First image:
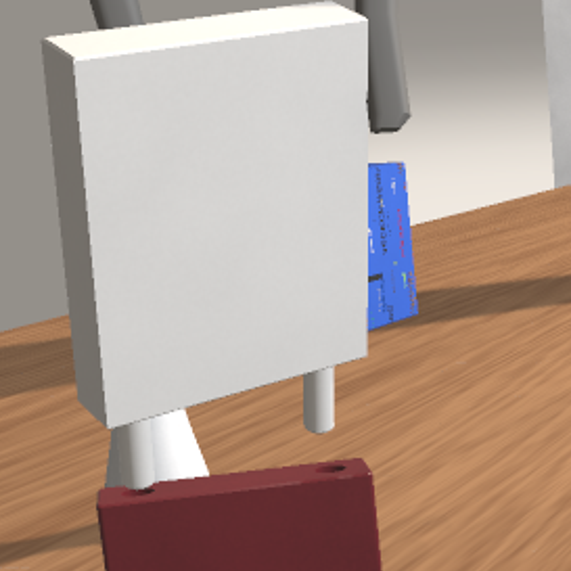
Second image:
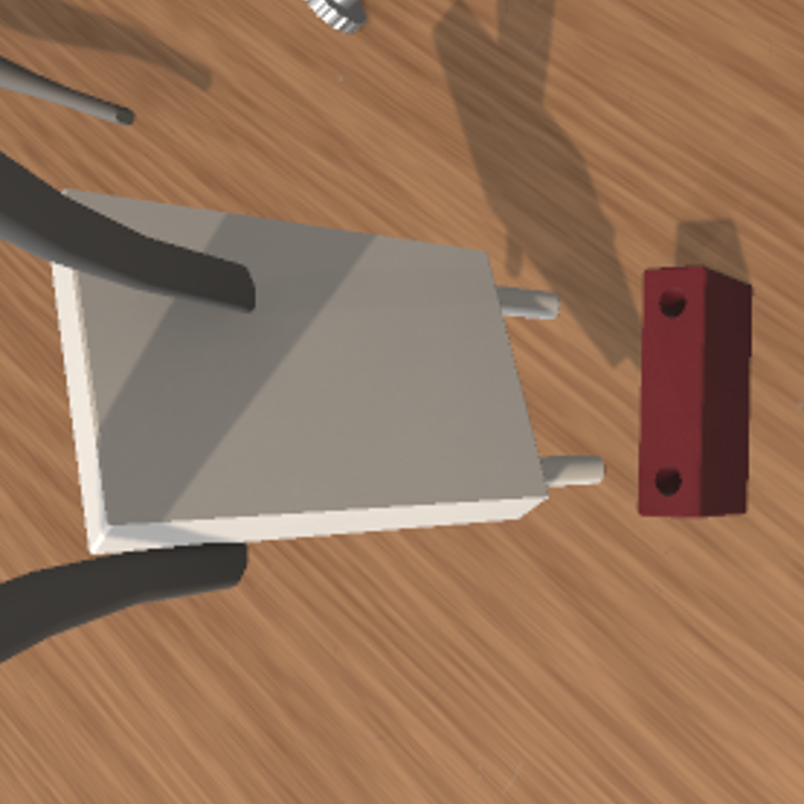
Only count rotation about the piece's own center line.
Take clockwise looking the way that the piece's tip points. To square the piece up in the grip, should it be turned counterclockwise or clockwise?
clockwise
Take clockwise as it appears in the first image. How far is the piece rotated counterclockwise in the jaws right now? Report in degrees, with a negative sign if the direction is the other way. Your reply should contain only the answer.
+24
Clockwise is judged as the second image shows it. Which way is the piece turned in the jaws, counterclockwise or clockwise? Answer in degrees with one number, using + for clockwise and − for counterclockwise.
-24
